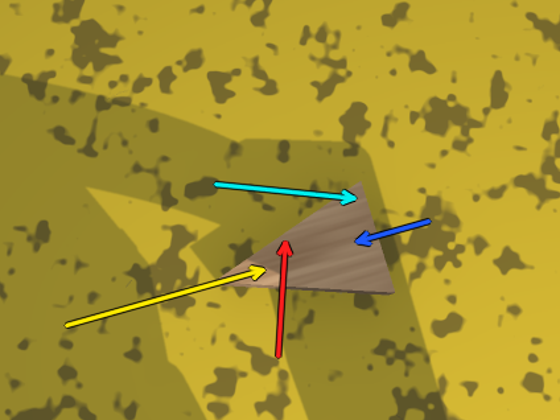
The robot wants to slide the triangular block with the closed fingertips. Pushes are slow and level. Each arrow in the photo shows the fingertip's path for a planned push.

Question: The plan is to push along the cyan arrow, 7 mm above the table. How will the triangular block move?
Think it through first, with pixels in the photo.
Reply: The push goes from [216, 184] to [353, 198].
In the photo, it goes mostly right.
The center of mass is at [322, 253].
The push's line passes above the center of mass.
Pushing right, above the center of mass, turns it clockwise.
Answer: It slides, and turns clockwise by about 20° (seen from above).
